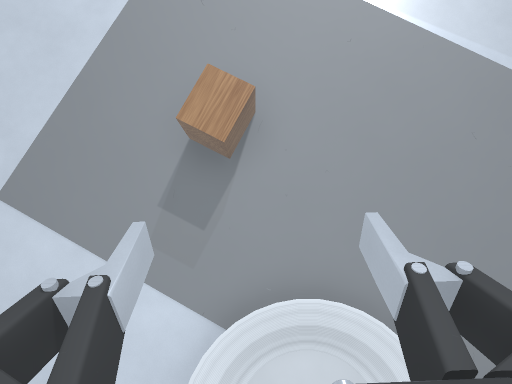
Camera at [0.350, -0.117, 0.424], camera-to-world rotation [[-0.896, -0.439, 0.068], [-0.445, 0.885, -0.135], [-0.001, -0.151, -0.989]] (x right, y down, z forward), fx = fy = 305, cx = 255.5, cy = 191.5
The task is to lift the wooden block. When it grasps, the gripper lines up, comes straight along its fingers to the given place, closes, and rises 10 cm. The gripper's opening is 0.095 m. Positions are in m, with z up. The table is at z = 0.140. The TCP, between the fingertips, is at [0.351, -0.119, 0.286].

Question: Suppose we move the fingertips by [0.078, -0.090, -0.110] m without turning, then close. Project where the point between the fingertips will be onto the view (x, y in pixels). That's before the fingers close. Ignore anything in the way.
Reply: [222, 100]

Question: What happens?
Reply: It's held firmly, and lifts cleanly.
